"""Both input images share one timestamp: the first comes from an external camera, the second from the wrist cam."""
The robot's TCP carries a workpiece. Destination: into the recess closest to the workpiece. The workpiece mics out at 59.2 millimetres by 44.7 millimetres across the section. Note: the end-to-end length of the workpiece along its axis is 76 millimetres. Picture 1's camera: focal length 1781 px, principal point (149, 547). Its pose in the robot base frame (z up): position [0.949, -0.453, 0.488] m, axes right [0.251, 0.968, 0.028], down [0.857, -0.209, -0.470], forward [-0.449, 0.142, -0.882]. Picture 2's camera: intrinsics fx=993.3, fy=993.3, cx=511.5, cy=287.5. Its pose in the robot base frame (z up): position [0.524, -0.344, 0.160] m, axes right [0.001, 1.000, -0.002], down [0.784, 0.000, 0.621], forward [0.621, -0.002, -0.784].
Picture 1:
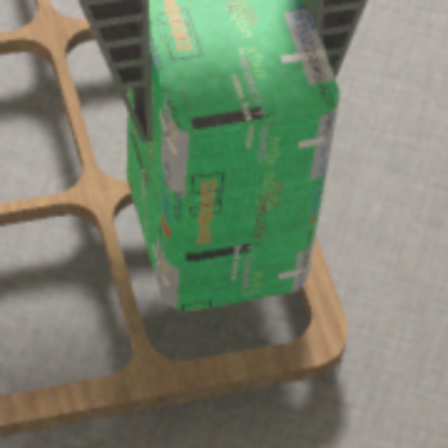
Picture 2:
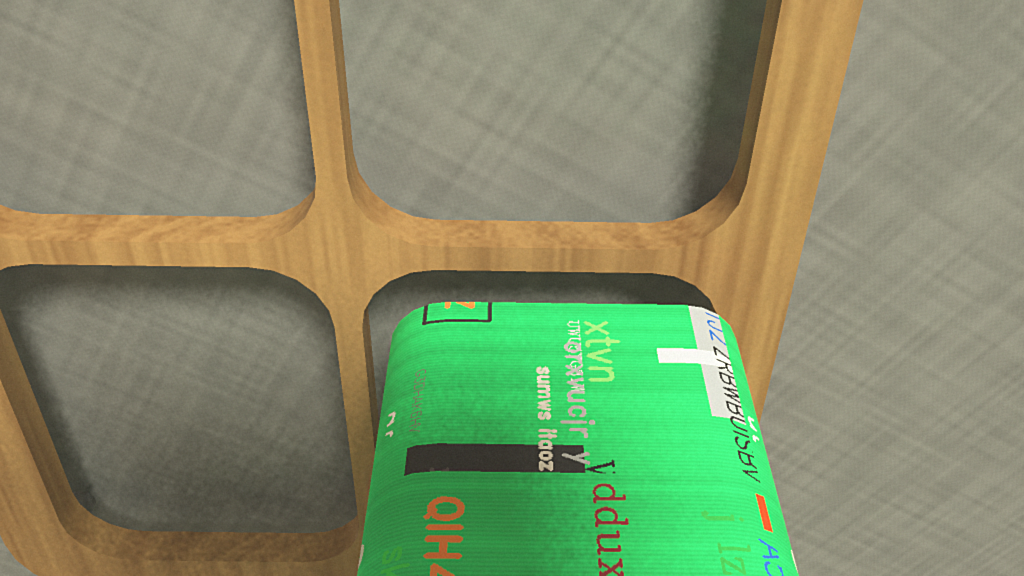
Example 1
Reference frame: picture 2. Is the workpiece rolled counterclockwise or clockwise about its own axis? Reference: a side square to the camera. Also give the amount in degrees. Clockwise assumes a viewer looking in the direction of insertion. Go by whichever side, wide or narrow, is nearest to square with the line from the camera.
clockwise, 4°

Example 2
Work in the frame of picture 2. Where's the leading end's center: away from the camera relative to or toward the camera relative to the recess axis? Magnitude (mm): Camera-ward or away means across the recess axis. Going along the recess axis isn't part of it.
toward, 6.4 mm

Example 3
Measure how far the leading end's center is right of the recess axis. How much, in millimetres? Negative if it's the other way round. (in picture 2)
+2.9

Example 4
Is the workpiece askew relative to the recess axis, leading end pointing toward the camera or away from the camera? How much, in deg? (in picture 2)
0°
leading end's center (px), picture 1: (216, 223)
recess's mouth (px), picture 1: (211, 264)
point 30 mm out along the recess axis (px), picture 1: (217, 200)
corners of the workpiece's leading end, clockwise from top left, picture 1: (120, 160), (262, 136), (314, 289), (167, 316)
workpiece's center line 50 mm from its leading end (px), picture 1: (227, 108)
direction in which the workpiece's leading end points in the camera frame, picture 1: [-0.03, 0.47, 0.88]
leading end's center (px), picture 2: (555, 462)
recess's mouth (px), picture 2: (535, 437)
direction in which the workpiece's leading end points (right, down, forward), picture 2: [0.00, -0.62, 0.78]
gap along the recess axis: 10.9 mm
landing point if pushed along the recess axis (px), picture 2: (553, 407)
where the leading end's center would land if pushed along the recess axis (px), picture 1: (213, 246)

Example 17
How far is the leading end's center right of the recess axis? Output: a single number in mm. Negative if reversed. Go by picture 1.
+0.3
